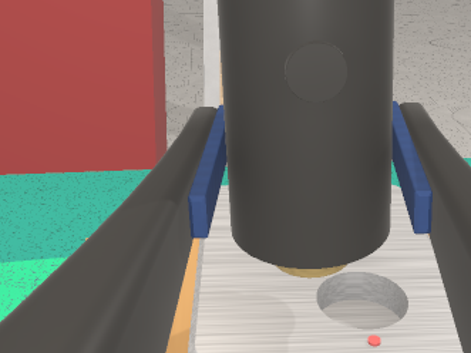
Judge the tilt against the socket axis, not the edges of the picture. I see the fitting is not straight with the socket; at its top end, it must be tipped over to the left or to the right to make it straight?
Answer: It must be tipped to the right.
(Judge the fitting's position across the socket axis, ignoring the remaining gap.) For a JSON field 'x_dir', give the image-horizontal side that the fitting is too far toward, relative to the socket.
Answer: left
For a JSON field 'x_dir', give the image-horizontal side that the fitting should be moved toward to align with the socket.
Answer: right
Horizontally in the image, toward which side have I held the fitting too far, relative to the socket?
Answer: The left.
